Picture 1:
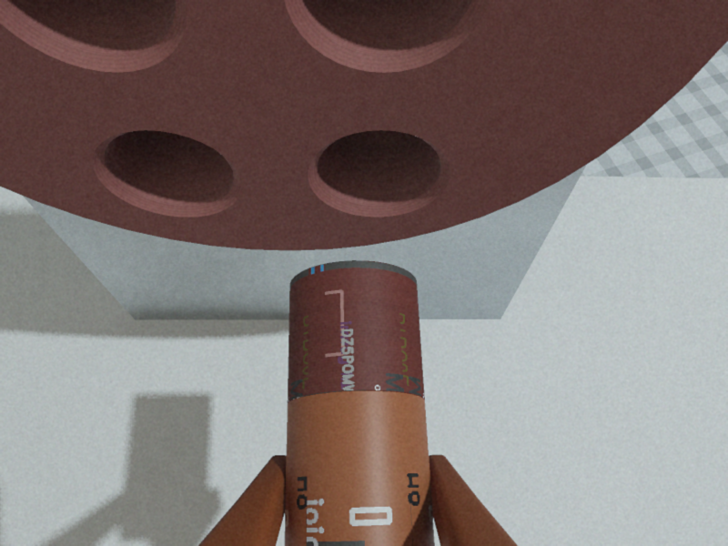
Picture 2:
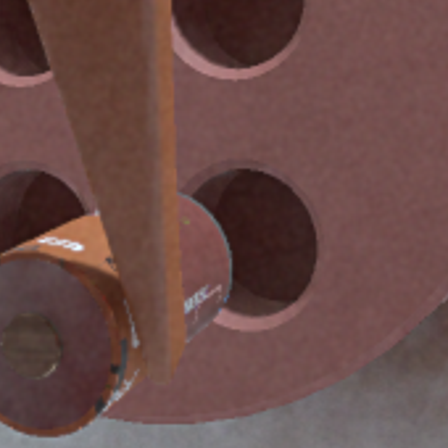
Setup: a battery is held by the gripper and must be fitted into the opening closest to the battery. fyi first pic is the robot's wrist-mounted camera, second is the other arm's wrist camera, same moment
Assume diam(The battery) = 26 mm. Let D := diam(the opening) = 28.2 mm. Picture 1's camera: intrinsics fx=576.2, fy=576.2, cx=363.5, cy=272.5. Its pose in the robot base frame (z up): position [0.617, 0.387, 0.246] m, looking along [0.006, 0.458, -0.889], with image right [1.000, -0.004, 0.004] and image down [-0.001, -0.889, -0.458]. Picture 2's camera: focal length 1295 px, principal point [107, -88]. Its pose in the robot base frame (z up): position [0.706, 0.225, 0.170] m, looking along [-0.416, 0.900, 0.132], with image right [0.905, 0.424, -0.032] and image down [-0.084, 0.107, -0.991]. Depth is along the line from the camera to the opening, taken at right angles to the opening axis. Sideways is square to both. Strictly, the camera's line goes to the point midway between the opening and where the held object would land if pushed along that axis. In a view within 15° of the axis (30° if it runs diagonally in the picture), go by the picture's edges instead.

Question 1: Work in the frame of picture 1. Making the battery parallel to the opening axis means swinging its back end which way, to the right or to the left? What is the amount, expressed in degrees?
Left, 1 degree

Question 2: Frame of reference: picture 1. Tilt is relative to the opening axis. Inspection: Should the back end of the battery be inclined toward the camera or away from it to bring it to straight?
The back end should be inclined 5° toward the camera.

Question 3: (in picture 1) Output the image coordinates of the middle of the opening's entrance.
[378, 178]

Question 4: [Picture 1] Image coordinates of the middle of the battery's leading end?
[353, 284]

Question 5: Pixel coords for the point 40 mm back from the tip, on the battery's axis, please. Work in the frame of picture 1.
[358, 492]

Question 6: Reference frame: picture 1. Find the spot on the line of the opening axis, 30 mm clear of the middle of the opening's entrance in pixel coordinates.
[381, 298]

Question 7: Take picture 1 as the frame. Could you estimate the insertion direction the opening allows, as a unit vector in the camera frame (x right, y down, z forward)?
[0.00, -0.89, 0.46]

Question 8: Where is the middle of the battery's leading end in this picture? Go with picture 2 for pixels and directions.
[162, 262]

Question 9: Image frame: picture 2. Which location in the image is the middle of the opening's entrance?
[243, 244]

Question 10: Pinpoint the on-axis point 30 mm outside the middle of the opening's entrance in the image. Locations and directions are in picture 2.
[185, 265]

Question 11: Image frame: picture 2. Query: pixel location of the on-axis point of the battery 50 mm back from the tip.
[34, 343]

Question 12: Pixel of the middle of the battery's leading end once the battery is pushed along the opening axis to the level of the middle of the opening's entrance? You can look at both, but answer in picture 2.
[215, 243]

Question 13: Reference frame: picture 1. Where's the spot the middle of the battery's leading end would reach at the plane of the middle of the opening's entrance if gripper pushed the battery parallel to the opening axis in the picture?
[354, 178]
